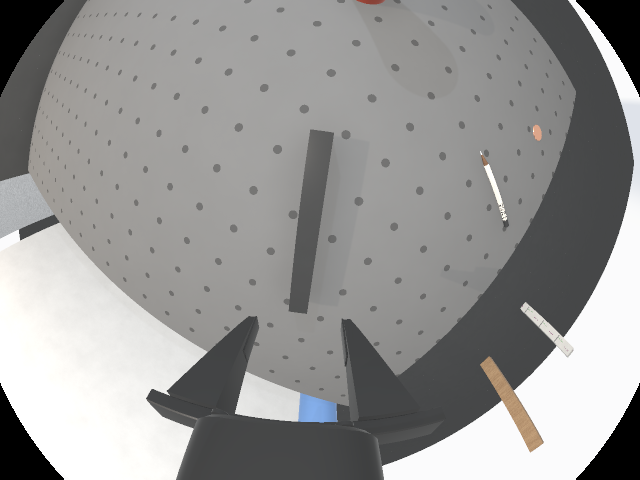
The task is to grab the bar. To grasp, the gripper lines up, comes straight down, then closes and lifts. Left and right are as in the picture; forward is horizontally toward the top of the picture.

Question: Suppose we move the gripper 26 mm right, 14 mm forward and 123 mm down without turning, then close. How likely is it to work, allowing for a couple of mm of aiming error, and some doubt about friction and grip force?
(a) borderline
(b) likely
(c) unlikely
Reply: c

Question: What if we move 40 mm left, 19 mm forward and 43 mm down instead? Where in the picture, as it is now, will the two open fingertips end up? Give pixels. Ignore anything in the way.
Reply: (216, 254) and (275, 256)

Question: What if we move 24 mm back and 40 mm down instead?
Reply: (275, 311) and (334, 312)

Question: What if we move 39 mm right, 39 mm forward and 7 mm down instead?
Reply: (335, 247) and (422, 248)

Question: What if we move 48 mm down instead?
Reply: (274, 277) and (335, 278)
